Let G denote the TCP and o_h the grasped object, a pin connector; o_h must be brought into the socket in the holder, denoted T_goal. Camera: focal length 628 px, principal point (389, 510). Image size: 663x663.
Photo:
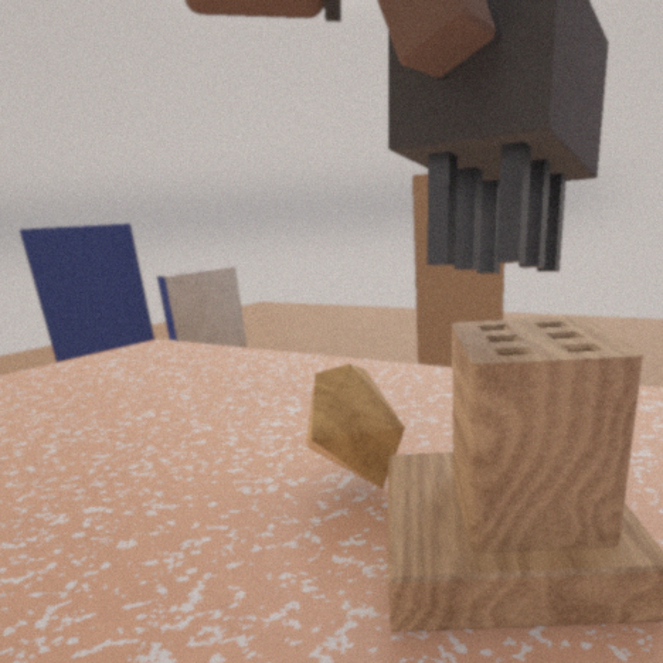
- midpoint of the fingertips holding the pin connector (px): (512, 80)
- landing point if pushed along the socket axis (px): (496, 343)

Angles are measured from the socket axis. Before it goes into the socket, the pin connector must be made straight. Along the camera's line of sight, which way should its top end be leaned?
Toward the camera

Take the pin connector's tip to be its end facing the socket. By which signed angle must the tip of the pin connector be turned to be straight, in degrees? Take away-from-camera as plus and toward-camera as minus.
+9°

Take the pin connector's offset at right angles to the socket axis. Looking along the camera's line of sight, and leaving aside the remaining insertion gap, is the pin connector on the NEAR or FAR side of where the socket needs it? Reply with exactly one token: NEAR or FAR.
NEAR

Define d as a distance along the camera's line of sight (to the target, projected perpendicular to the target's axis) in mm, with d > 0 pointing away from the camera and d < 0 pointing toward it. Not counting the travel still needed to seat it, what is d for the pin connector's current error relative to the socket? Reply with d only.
-5.7

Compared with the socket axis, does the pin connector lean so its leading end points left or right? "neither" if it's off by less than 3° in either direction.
neither
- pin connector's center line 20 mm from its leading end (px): (503, 142)
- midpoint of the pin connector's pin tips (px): (498, 268)
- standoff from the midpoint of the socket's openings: 13.2 mm

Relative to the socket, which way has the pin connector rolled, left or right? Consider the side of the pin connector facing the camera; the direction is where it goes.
left
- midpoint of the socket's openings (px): (534, 336)
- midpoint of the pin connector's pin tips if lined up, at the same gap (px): (537, 264)
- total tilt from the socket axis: 9°
